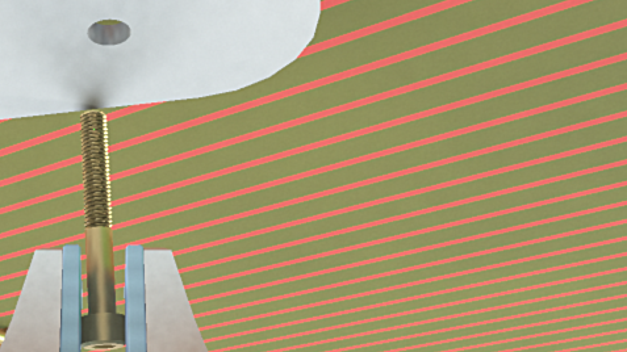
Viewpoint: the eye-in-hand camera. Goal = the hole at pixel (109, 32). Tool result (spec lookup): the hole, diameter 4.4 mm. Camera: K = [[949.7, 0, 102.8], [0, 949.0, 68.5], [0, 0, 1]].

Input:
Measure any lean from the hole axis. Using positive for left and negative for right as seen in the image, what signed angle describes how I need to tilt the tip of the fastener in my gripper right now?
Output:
-2°
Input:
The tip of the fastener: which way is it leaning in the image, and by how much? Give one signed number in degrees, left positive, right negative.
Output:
2°
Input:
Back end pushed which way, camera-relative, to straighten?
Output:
Toward the camera.
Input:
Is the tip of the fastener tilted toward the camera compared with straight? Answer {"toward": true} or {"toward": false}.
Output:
{"toward": true}
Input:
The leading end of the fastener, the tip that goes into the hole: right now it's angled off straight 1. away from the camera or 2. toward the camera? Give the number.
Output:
2
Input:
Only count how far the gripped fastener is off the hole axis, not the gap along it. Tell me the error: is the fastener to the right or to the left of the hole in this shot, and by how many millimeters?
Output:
To the left, 1.9 millimeters
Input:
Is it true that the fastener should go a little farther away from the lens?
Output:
No
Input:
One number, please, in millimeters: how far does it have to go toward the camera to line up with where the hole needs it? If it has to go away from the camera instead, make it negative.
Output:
+14.9 mm
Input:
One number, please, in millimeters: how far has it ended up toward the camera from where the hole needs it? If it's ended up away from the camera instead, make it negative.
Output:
-14.9 mm
